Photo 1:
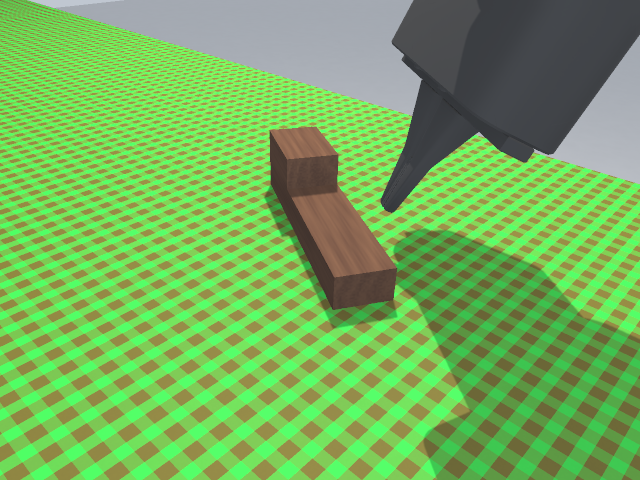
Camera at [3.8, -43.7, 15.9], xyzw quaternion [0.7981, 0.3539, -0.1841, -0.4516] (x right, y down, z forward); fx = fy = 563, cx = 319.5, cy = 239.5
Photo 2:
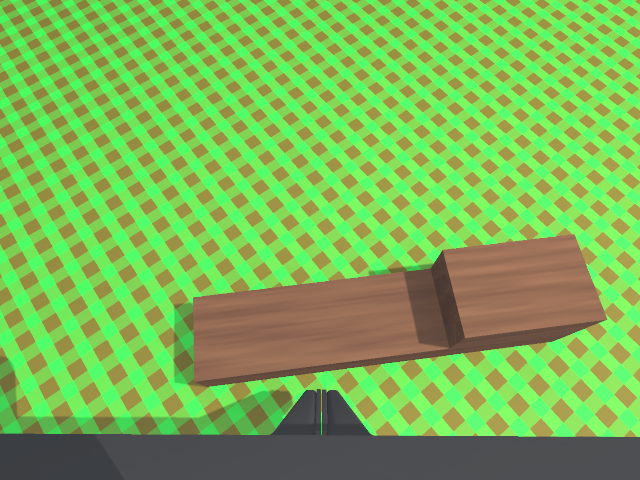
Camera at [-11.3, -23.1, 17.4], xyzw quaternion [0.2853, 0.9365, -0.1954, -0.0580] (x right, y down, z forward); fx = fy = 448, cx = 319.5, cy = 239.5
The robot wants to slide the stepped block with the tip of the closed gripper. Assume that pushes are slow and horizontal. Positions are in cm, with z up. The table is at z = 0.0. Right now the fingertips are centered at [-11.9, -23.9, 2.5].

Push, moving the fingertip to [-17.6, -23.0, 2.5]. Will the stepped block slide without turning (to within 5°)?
No

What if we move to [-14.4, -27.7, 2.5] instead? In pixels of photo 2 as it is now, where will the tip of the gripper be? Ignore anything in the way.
[318, 263]
